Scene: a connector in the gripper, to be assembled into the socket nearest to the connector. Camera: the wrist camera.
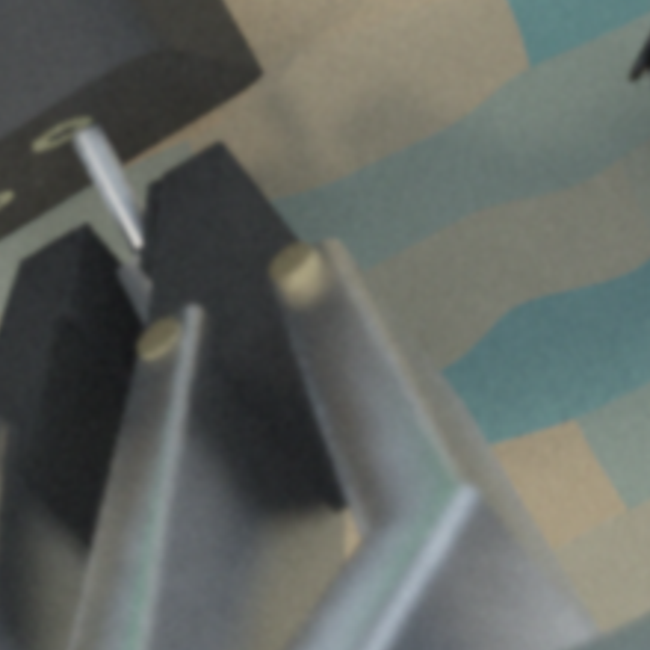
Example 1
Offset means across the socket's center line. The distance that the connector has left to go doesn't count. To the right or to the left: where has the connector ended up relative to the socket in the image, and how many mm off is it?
To the right, 2.8 mm

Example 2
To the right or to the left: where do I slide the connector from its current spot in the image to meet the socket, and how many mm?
To the left, 2.8 mm
